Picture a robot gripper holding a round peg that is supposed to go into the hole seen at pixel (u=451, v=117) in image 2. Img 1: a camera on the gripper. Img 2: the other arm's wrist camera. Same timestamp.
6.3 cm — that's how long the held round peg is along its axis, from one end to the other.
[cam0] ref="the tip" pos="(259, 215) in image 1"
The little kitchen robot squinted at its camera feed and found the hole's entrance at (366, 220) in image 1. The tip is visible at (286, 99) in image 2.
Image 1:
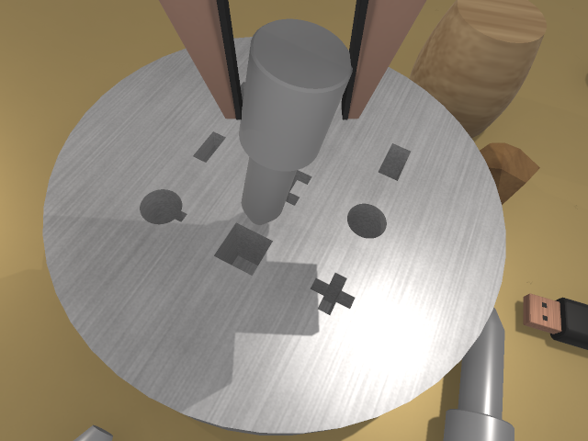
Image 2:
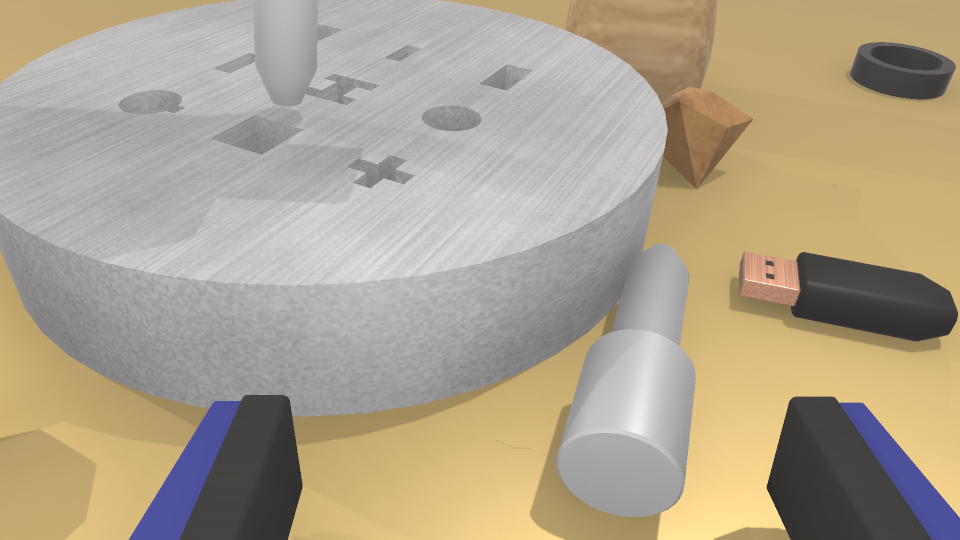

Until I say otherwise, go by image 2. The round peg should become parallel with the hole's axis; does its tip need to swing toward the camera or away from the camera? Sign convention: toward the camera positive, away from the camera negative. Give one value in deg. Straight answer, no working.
1
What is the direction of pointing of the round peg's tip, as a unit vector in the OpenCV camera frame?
[-0.15, 0.79, 0.59]
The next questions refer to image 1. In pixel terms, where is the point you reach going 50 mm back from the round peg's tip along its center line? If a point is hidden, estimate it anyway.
(289, 103)
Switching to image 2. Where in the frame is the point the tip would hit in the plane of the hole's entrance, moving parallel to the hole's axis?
(288, 115)
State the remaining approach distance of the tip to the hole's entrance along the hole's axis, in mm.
3.7 mm
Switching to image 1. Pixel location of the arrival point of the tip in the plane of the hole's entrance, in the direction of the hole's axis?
(258, 221)
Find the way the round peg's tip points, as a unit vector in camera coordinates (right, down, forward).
[-0.20, 0.46, 0.86]
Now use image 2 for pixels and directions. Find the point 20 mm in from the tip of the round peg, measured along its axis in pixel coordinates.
(285, 10)
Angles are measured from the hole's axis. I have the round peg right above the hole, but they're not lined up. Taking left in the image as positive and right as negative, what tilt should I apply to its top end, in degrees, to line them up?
6°
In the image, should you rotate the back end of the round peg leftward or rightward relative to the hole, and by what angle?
Leftward, 6°
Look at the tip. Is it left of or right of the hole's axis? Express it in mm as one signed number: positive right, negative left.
-36.9
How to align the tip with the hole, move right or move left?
Right
